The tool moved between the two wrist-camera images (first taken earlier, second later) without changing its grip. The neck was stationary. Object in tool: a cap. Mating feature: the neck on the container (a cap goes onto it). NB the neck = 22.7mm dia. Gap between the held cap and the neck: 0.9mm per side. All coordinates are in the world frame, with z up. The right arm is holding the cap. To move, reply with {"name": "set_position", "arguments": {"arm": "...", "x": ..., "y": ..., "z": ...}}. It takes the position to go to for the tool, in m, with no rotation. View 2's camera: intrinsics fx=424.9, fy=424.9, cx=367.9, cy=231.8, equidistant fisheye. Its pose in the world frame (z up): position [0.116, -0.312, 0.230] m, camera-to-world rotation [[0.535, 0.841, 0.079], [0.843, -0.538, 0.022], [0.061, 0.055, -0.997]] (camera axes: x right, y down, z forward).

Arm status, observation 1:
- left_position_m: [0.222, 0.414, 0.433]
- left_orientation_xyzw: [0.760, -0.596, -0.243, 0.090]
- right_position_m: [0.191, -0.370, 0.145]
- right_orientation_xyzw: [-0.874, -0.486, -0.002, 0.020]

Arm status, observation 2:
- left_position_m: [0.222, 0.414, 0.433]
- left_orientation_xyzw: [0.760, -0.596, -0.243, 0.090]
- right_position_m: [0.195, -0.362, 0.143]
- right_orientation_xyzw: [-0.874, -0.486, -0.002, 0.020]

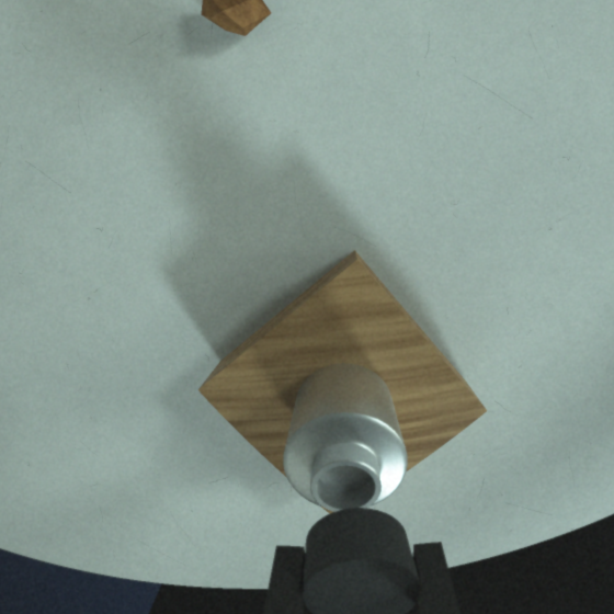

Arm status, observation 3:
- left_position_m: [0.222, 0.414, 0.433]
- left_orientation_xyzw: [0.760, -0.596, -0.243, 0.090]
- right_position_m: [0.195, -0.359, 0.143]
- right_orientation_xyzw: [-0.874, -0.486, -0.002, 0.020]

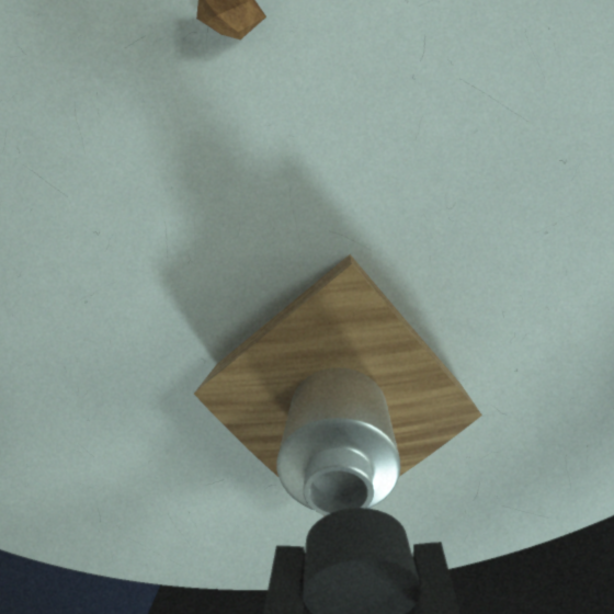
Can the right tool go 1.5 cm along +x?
{"name": "set_position", "arguments": {"arm": "right", "x": 0.210, "y": -0.359, "z": 0.143}}
